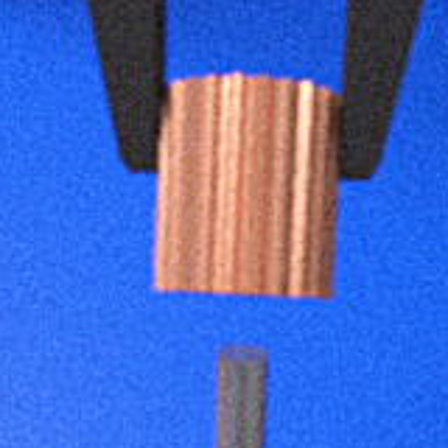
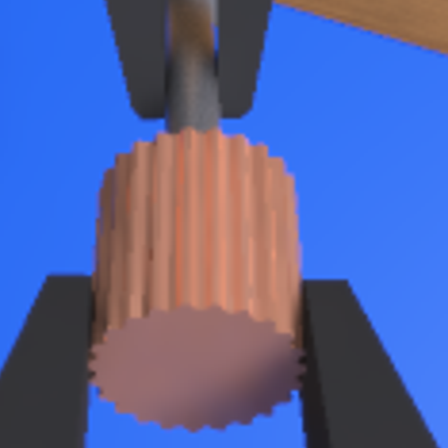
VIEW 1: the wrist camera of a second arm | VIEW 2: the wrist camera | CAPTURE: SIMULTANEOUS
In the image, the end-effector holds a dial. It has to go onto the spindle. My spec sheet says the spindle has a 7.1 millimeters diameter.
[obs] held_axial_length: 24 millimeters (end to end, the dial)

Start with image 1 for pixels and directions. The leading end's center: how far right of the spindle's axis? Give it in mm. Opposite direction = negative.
-0.1
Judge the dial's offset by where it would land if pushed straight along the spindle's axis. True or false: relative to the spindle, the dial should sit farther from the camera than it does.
True
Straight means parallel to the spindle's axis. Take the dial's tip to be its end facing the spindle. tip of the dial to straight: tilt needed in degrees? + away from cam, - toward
+16.8°
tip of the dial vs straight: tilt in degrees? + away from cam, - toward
-16.8°
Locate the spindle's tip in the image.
[242, 352]
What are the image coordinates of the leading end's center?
[243, 294]
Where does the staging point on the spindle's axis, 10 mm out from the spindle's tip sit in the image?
[244, 277]
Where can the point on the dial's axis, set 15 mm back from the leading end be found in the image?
[248, 171]
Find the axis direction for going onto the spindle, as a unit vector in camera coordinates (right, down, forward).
[-0.03, 0.91, 0.41]
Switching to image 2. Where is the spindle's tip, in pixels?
[195, 181]
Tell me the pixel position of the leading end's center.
[197, 197]
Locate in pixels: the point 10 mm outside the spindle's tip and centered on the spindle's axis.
[196, 225]
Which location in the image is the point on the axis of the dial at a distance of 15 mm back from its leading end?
[197, 302]
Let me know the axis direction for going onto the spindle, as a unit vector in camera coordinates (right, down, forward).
[-0.04, -0.50, 0.87]
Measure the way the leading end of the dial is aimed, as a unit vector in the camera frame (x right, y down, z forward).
[-0.01, -0.73, 0.69]
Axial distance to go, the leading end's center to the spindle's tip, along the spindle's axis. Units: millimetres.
8.6 mm
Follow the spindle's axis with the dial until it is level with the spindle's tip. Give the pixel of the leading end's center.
[196, 159]
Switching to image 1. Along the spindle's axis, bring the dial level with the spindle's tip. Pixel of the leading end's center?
[241, 360]
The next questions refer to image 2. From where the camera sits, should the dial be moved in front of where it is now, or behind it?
behind
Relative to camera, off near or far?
Near
